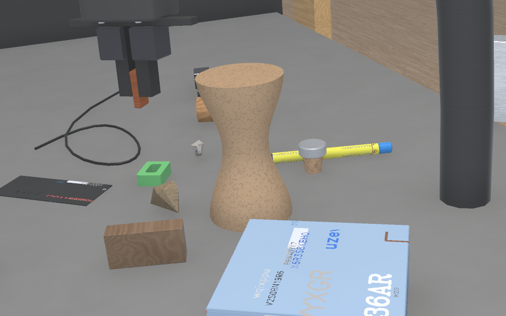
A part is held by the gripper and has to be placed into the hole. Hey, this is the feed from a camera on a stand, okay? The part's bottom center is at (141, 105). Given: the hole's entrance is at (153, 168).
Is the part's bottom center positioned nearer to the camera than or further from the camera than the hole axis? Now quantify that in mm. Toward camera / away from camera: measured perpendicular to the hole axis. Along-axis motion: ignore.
Unclear from this view: probably between 33 mm nearer and 22 mm nearer. I'd look again from closer, or from another side.

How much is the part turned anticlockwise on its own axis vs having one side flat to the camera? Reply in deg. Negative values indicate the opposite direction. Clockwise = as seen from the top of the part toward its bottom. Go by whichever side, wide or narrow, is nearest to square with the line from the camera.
-31.7

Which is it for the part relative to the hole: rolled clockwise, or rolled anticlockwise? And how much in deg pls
Clockwise, 10.2°
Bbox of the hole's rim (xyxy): [144, 164, 162, 172]
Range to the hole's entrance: 64.1 cm
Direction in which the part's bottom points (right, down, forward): [0.08, 0.92, 0.38]
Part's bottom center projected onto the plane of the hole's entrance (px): (152, 178)
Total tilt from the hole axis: 0.0°
